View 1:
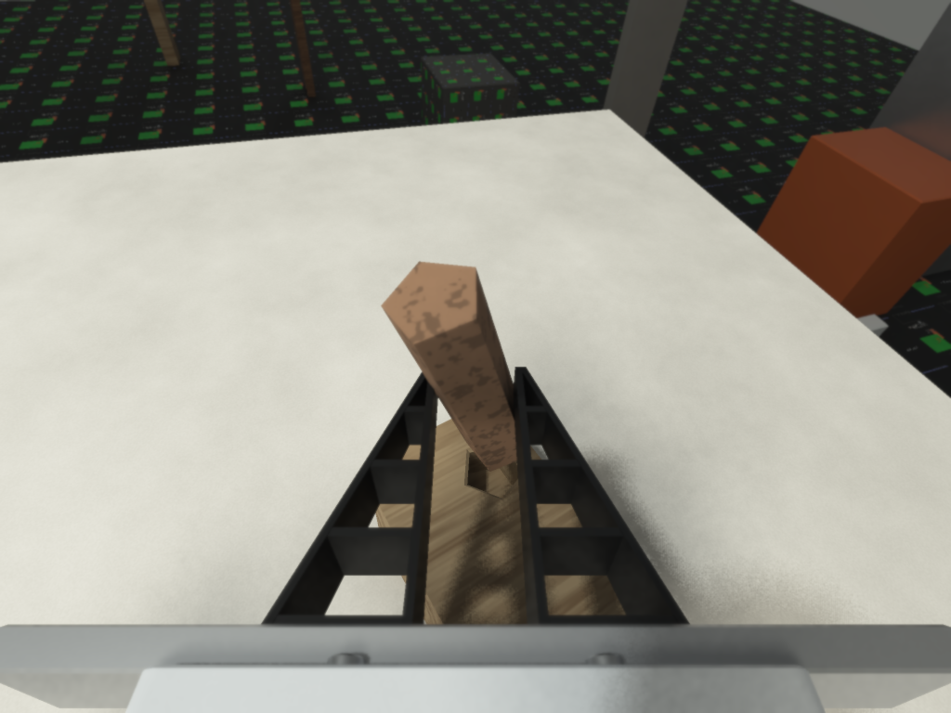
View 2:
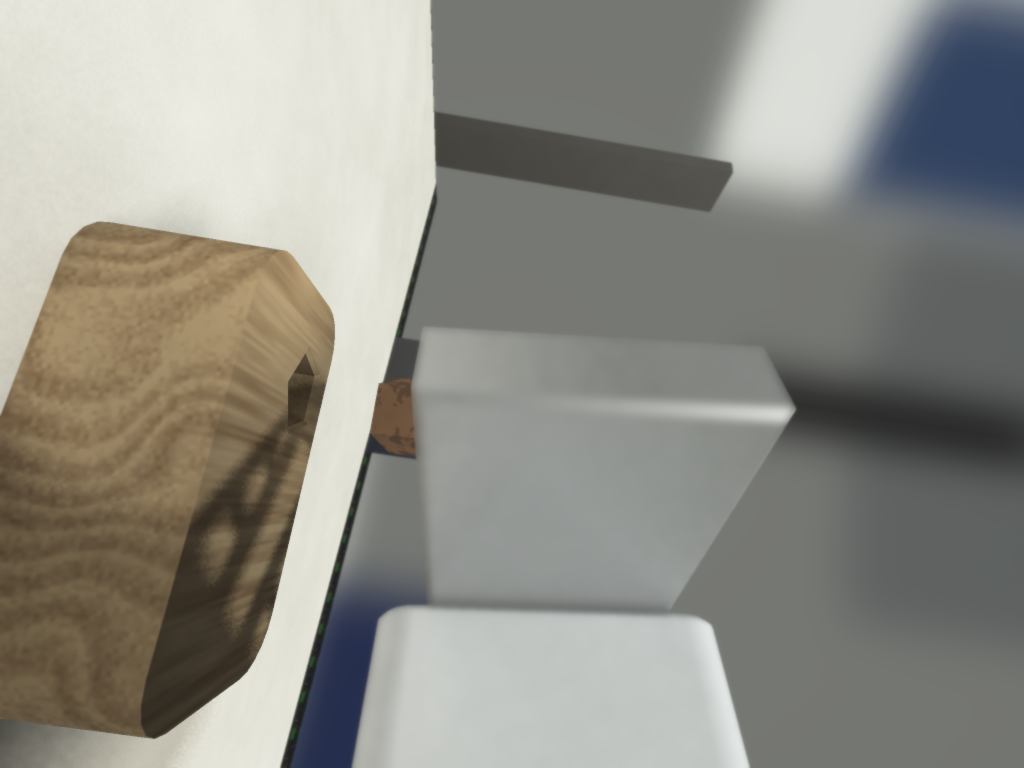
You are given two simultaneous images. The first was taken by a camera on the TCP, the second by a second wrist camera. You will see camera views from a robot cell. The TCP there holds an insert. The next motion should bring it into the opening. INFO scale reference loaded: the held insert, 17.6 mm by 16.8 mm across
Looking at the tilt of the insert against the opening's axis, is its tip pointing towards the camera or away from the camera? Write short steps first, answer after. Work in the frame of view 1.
Tip at (499, 440)
50 mm back along its center line: (455, 345)
If it were straight, that would be at (522, 308)
The difference has a component of 39.5 px towards the camera
At about 3.57 px/mm, that's 39.5 / 3.57 = 11.1 mm
Its rear end leans asin(11.1 / 50) = 13° that way, so its tip points away from the camera
So: away

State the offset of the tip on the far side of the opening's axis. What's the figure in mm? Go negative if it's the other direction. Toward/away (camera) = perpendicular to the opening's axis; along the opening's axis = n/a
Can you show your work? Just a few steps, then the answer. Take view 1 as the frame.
View 1: tip at (499, 440), opening at (493, 468)
View 2: tip at (390, 413), opening at (303, 392)
Let g be the gap along the axis, d the offset away from view 1's camera, and s the offset to the right in view 1
s ≈ 0.2 mm
In view 1 it looks 7.9 mm out along the axis: 0.49 g + 0.87 d = 7.9
In view 2 it looks 19.1 mm out along the axis: 0.95 g + 0.26 d + 0.2 s = 19.1
Solving: g = 20.8 mm, d = -2.6 mm
So: -2.6

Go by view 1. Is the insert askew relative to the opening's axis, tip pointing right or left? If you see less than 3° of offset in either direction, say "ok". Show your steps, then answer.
Tip at (499, 440)
50 mm back along its center line: (455, 345)
If it were straight, that would be at (522, 308)
The difference has a component of 58.5 px left
At about 5.02 px/mm, that's 58.5 / 5.02 = 11.7 mm
Its rear end leans asin(11.7 / 50) = 14° that way, so its tip points right
So: right
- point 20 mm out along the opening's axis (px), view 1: (499, 433)
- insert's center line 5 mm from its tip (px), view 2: (410, 415)
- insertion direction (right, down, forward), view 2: [-0.99, -0.15, -0.03]
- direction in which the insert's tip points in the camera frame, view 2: [-0.96, -0.07, 0.28]
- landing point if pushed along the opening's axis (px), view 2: (299, 399)
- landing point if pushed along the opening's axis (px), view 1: (492, 476)
